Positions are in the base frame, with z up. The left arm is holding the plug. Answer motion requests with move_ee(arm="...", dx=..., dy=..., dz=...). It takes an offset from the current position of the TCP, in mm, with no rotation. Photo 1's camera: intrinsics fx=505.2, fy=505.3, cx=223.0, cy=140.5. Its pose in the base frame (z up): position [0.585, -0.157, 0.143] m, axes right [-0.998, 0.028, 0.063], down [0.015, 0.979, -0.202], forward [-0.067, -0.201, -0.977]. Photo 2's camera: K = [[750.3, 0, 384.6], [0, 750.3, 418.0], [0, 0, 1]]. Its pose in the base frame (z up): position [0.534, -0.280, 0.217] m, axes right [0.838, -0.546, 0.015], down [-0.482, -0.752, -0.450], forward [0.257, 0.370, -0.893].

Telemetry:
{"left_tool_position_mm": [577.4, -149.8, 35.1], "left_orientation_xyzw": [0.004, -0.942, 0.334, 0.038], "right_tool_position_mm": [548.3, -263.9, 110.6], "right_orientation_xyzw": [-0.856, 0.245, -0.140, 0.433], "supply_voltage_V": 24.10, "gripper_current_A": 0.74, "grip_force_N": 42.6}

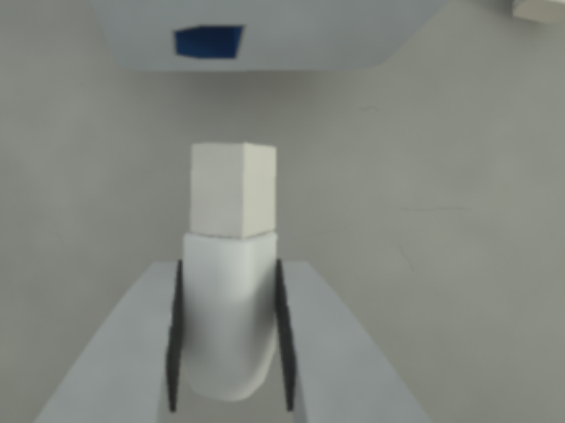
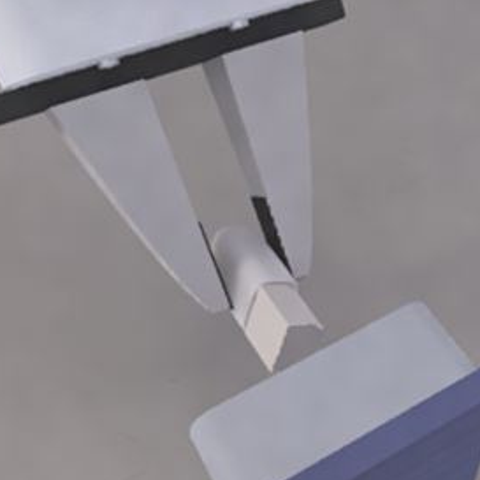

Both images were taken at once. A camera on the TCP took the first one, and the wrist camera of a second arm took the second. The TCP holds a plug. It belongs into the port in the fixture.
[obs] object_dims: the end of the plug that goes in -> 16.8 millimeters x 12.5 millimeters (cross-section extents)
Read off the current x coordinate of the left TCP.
577.4
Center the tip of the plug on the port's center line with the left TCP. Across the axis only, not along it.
move_ee(arm="left", dx=4.8, dy=0.0, dz=1.9)
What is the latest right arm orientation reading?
[-0.856, 0.245, -0.140, 0.433]
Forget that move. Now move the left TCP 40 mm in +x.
move_ee(arm="left", dx=40.0, dy=0.0, dz=0.0)
